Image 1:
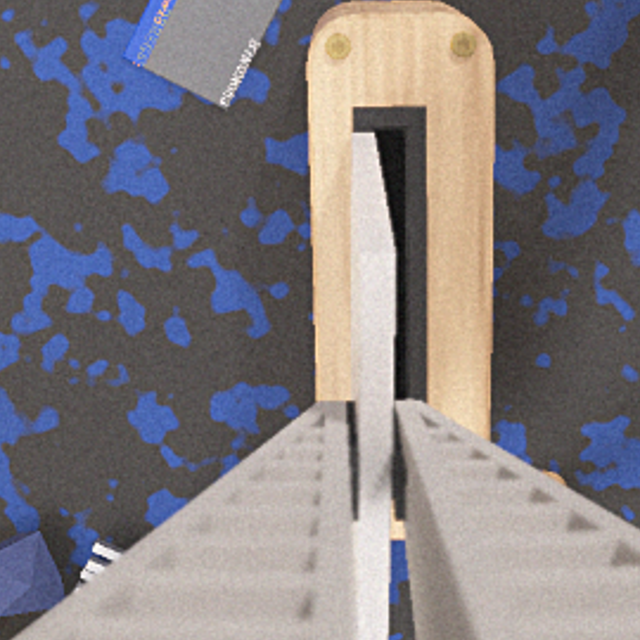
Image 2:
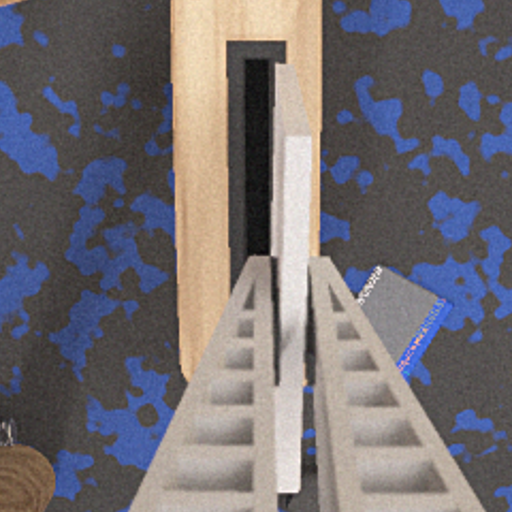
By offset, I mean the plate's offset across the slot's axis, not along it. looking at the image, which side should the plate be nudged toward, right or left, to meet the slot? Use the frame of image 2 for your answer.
left
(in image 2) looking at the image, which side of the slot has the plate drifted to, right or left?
right
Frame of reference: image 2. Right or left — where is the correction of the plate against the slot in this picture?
Left
